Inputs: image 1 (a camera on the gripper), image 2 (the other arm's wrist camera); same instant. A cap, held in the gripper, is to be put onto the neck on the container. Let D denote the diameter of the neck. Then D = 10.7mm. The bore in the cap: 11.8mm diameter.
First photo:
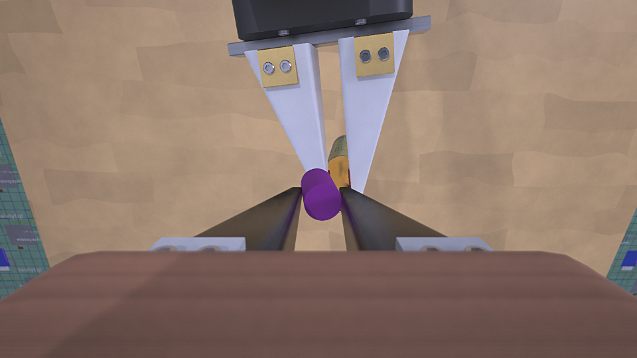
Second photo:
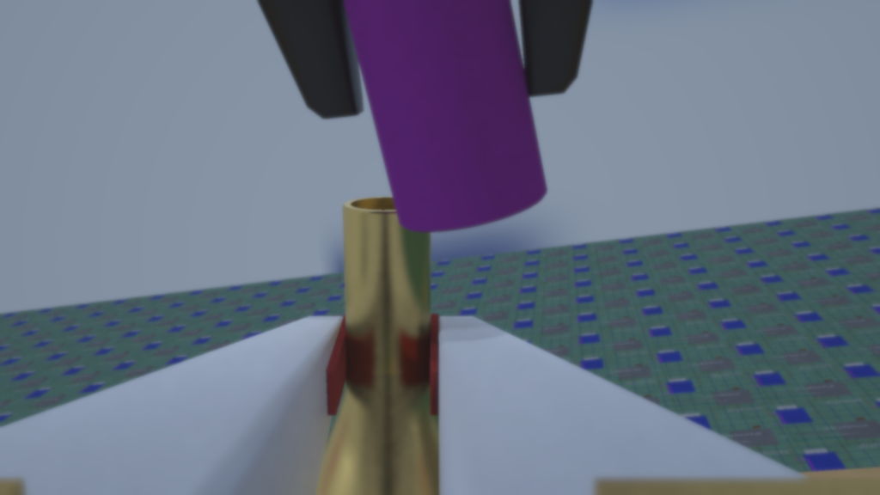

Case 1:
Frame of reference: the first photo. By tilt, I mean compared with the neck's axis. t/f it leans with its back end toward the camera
true

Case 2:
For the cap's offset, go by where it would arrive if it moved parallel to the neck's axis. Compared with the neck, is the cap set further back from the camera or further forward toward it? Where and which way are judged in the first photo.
Further forward

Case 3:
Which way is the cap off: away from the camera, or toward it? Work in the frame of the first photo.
toward

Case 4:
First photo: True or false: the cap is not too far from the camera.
True

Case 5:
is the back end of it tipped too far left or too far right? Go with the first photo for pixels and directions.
right

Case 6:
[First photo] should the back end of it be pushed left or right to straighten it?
left

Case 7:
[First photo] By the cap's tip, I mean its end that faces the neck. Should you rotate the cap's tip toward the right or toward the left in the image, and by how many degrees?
Toward the right, 11.3°

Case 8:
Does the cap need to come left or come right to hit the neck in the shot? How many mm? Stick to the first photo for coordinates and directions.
Right, 13 mm
